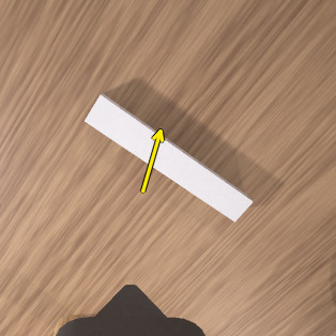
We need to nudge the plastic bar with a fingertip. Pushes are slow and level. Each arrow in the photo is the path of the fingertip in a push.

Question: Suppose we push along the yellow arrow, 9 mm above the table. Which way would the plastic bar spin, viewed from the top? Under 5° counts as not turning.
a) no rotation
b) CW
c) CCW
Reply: b
